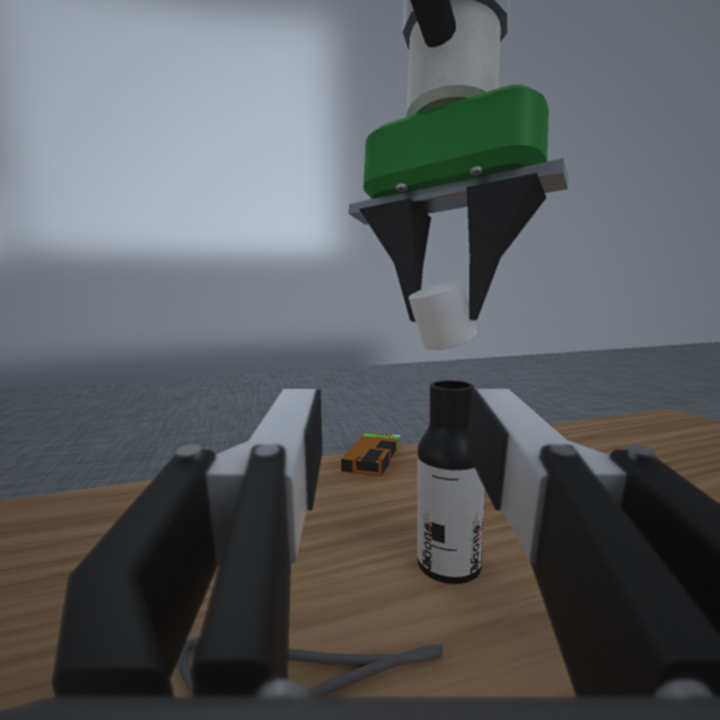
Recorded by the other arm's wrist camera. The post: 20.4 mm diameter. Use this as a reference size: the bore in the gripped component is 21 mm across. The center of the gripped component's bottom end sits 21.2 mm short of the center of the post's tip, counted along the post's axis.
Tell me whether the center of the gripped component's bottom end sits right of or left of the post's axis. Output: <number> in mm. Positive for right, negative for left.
-1.3
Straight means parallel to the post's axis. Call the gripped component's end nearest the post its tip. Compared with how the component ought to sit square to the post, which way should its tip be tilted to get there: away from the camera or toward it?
Toward it
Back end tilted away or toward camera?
toward
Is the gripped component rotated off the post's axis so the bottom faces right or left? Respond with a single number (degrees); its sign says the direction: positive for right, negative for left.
15
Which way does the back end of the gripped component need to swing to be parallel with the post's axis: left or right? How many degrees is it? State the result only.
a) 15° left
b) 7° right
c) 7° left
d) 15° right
d
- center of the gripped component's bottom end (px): [449, 340]
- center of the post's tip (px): [451, 384]
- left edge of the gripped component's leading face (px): [423, 346]
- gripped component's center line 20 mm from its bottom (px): [438, 298]
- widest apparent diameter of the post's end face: 43 px
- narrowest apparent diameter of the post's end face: 9 px
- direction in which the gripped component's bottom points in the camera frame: [0.31, 0.91, 0.26]
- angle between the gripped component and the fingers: 28°
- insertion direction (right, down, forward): [0.02, 0.99, 0.17]
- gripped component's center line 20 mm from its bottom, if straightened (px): [450, 295]
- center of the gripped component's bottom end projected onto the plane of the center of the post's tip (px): [449, 385]
